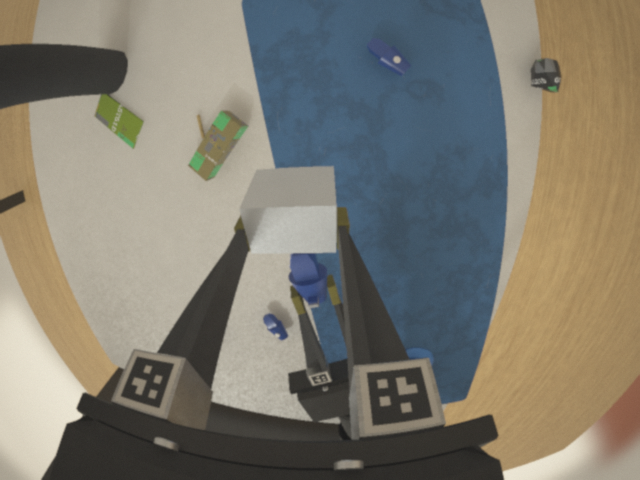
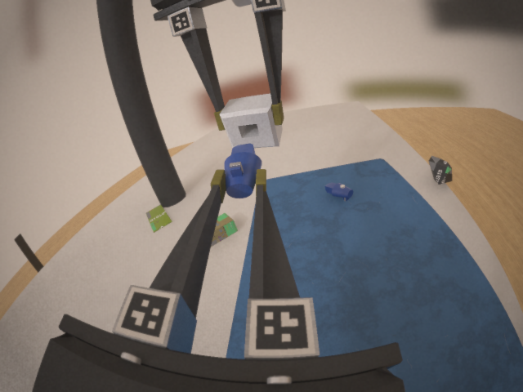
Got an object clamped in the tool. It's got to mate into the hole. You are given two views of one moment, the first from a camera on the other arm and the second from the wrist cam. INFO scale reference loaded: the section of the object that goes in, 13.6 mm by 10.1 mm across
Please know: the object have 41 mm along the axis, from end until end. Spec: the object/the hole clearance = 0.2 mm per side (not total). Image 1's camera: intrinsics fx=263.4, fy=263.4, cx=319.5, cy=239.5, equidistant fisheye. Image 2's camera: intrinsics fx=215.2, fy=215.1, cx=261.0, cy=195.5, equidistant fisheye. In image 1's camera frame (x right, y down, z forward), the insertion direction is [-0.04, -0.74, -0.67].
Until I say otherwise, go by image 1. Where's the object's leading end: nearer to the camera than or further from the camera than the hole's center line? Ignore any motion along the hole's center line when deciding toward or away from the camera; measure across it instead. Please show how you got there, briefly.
Image 1: tip at (299, 251), hole at (296, 233)
Image 2: tip at (245, 147), hole at (249, 131)
Let g be the gap along the axis, d the offset away from image 1's camera, and s the offset to the right in image 1
s ≈ 0.4 mm
In image 1 it looks 9.7 mm out along the axis: 0.76 g - 0.65 d = 9.7
In image 2 it looks 11.5 mm out along the axis: 0.59 g + 0.74 d - 0.33 s = 11.5
Solving: g = 15.6 mm, d = 3.3 mm
Answer: further

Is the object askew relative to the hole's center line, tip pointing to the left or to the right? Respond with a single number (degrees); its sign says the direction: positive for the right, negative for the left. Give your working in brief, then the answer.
Tip at (299, 251)
30 mm back along its center line: (312, 286)
If it were straight, that would be at (304, 285)
The difference has a component of 7.9 px to the right
At about 1.62 px/mm, that's 7.9 / 1.62 = 4.9 mm
Its tail end leans asin(4.9 / 30) = 9° that way, so its tip points to the left
Answer: -9

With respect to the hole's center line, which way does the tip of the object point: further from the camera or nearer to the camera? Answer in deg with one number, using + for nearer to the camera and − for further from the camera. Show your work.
Tip at (299, 251)
30 mm back along its center line: (312, 286)
If it were straight, that would be at (304, 285)
The difference has a component of 2.5 px nearer to the camera
At about 1.27 px/mm, that's 2.5 / 1.27 = 2.0 mm
Its tail end leans asin(2.0 / 30) = 4° that way, so its tip points further from the camera
Answer: -4

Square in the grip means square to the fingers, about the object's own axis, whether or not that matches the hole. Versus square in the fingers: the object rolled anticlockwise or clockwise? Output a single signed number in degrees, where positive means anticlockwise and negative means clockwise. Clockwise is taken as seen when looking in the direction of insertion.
9
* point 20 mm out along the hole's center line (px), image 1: (300, 261)
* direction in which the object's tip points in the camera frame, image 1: [-0.21, -0.75, -0.63]
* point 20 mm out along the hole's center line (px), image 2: (242, 147)
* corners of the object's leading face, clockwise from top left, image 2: (237, 145), (250, 143), (252, 150), (240, 152)
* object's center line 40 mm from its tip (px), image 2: (239, 189)
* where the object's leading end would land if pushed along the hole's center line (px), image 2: (250, 135)
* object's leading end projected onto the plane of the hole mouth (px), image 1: (296, 229)

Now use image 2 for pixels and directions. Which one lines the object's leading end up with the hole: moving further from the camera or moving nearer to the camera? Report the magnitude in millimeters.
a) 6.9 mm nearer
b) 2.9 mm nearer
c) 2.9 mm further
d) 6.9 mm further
b

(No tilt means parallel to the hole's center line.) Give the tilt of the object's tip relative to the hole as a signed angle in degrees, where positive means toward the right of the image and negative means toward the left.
-7°

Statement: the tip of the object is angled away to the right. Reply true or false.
false
